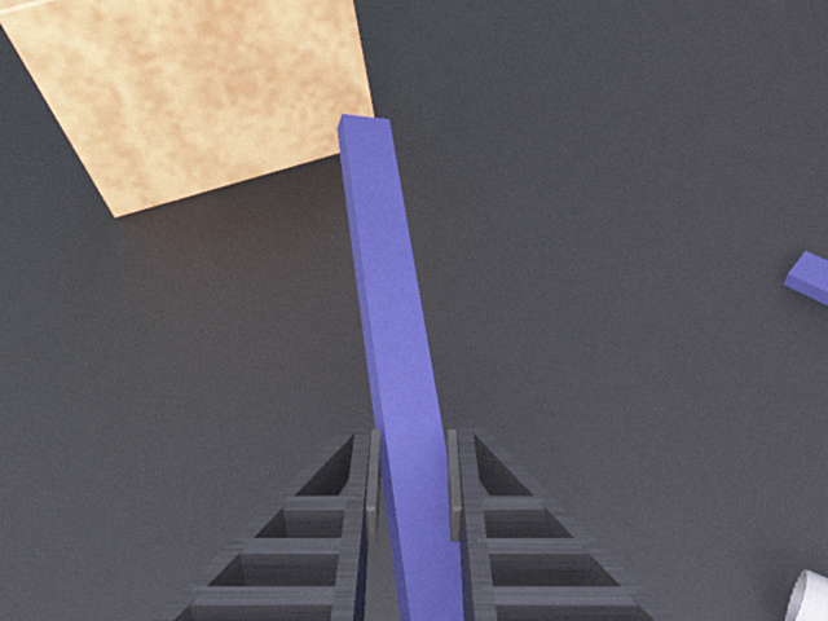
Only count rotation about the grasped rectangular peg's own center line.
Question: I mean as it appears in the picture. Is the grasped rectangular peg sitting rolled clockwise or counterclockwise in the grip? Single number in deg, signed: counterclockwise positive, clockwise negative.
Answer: -19
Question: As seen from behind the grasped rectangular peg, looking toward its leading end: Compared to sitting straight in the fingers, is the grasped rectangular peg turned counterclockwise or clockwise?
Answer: clockwise
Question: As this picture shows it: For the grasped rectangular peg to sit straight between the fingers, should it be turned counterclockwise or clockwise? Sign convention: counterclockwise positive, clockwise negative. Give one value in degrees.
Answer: 19
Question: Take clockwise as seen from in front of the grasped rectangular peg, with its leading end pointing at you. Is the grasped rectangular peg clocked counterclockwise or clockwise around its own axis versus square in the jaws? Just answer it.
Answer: counterclockwise
